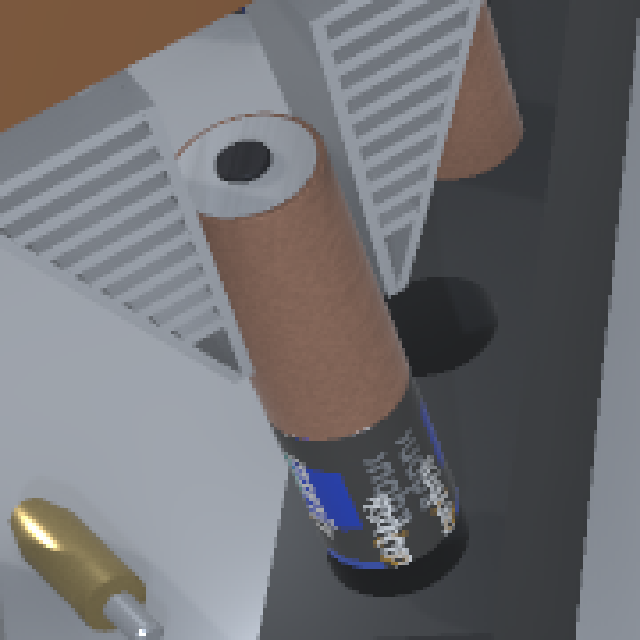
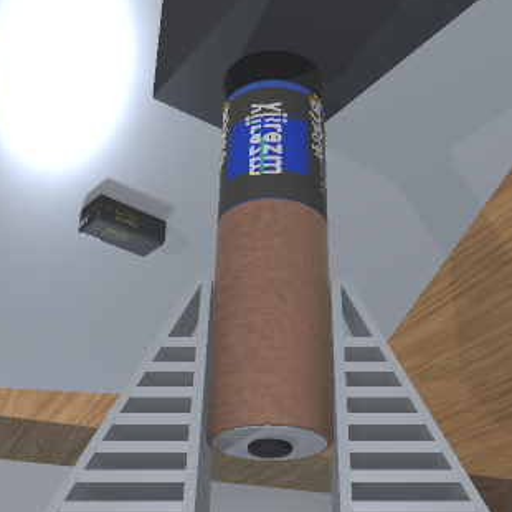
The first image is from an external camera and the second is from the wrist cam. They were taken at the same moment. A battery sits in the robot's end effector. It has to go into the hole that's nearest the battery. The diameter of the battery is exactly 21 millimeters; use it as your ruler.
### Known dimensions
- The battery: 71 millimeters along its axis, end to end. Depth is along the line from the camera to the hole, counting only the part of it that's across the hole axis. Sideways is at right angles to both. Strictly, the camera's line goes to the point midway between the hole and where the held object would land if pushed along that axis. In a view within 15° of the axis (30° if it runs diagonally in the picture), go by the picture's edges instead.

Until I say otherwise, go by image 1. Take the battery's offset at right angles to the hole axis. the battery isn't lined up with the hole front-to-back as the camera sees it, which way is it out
forward, toward the camera
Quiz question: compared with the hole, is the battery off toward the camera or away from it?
Toward it
